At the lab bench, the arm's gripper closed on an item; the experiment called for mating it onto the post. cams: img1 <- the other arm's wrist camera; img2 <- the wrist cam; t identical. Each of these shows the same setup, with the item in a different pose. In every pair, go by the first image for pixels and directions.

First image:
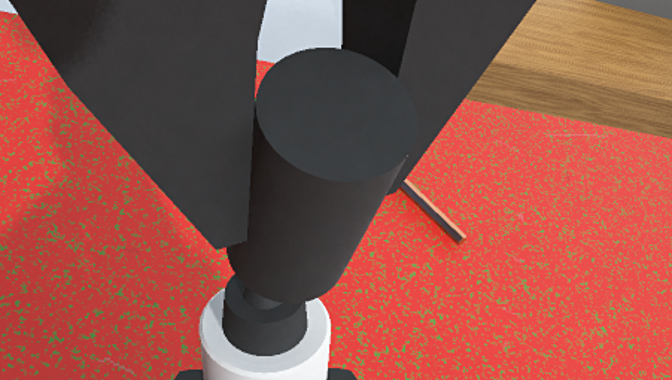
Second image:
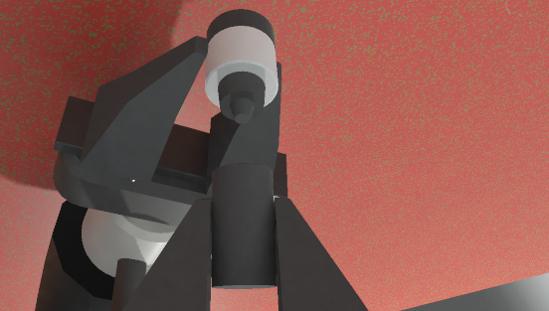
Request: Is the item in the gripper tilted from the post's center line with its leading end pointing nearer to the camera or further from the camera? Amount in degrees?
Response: Further, 19°
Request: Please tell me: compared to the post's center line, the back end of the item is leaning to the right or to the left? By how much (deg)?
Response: Right, 9°
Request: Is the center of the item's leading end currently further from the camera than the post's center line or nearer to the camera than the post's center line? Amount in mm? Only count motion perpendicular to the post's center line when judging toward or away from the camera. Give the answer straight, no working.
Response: Nearer, 7.5 mm

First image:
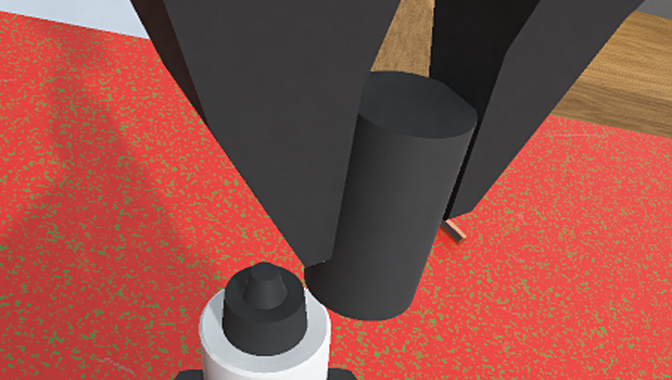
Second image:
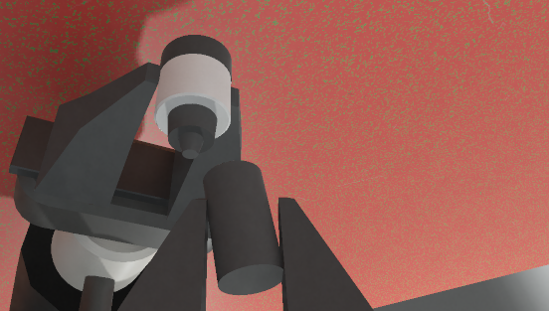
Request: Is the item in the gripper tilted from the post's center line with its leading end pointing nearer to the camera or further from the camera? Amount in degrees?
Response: Nearer, 5°
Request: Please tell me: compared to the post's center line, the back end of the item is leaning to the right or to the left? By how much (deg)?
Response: Right, 8°
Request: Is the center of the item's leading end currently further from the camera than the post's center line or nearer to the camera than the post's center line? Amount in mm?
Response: Nearer, 2.7 mm

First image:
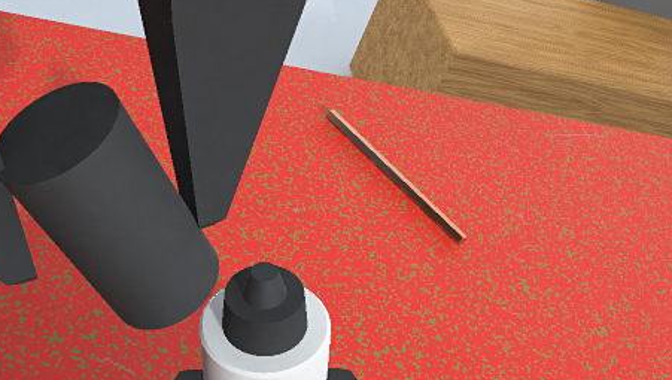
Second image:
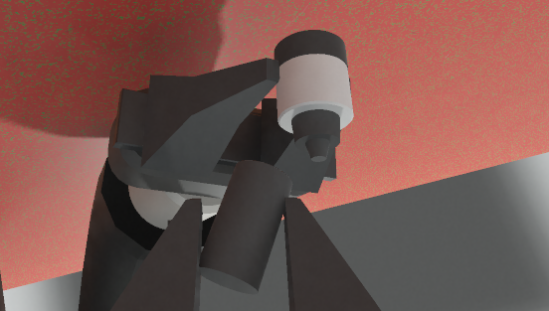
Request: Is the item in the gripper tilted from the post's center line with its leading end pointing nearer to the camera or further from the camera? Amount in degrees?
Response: Further, 4°
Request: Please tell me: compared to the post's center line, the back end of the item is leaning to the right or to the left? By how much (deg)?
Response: Left, 20°
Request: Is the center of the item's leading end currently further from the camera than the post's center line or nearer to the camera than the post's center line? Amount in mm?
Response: Nearer, 5.3 mm
